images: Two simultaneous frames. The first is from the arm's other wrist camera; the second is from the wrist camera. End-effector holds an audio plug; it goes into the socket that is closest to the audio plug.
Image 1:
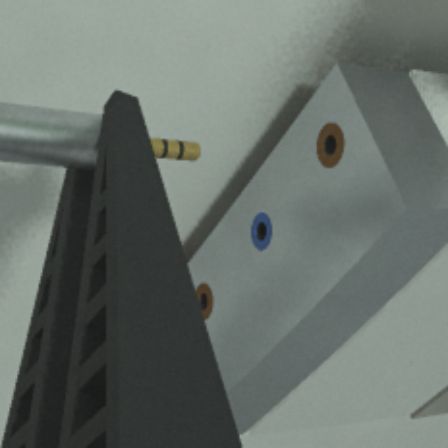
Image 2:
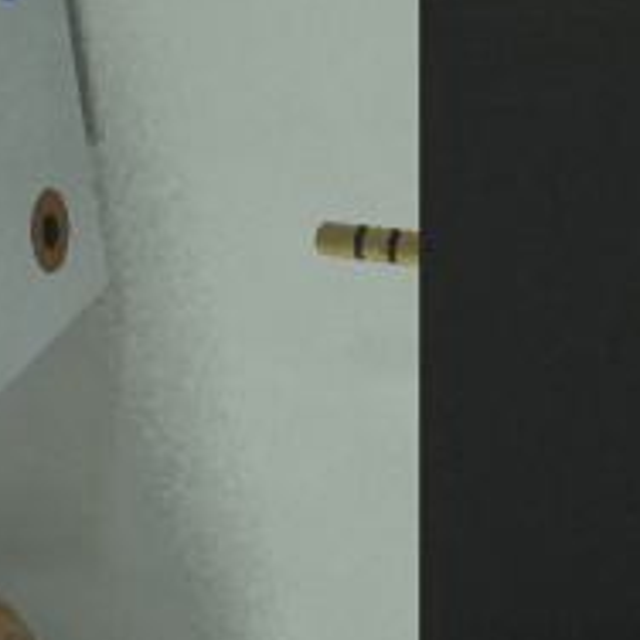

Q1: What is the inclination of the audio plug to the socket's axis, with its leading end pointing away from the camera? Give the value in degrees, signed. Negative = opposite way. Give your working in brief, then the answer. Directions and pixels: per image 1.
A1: If it were straight, the audio plug would be seen about 61° from end-on
It's seen about 54° from end-on
Its back end leans 61 - 54 = 7° toward the camera, so its leading end points away from the camera
Answer: 7
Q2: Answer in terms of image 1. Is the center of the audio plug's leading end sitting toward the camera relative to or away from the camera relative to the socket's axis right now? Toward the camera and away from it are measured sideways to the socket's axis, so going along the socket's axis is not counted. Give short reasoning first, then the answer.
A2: Image 1: leading end at (197, 151), socket at (330, 145)
Image 2: leading end at (319, 237), socket at (50, 230)
Let g be the gap along the axis, d the offset away from image 1's camera, and s the offset downward in image 1
s ≈ 3.2 mm
In image 1 it looks 24.2 mm out along the axis: 0.8 g + 0.6 d - 0.01 s = 24.2
In image 2 it looks 0.7 mm across the axis (down is positive): -0.94 d - 0.35 s = 0.7
Solving: g = 31.7 mm, d = -1.9 mm
Answer: toward
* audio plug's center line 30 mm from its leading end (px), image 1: (53, 137)
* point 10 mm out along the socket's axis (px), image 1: (290, 142)
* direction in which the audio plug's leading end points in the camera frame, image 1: [0.85, 0.16, 0.51]
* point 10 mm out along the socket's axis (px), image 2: (133, 231)
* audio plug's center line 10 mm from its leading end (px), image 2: (414, 248)
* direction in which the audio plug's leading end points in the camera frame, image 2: [-0.95, -0.05, 0.32]
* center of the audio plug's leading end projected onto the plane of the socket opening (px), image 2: (35, 237)
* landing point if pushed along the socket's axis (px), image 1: (334, 161)
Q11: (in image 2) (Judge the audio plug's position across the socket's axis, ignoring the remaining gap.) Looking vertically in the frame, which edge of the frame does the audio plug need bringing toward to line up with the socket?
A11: The top edge
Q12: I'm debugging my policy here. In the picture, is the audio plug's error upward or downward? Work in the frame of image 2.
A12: Downward
